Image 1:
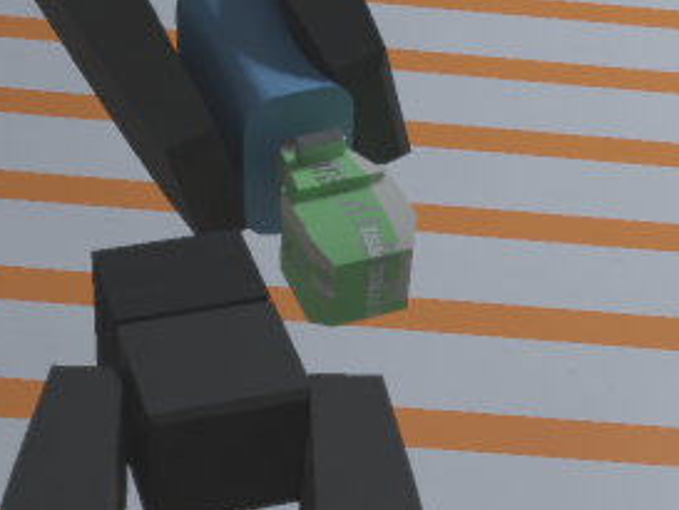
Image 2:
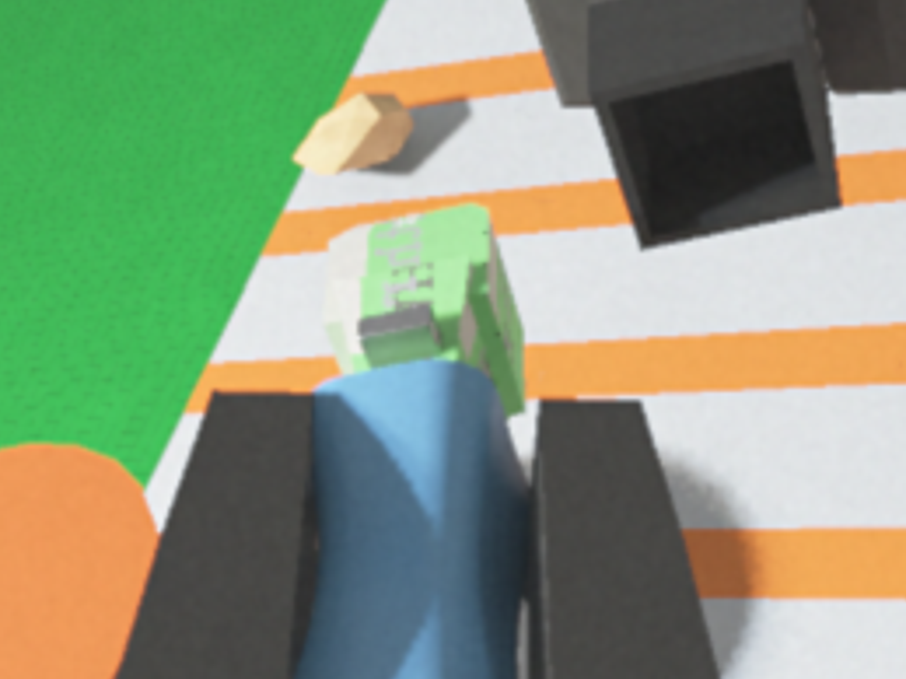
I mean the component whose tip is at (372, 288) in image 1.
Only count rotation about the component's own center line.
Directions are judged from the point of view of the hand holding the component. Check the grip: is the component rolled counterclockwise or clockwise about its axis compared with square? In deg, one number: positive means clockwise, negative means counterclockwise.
-16
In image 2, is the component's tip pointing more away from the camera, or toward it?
away
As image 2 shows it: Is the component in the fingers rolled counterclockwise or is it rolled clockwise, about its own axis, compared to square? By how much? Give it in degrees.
16 deg counterclockwise
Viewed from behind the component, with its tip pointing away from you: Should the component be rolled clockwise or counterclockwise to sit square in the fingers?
clockwise
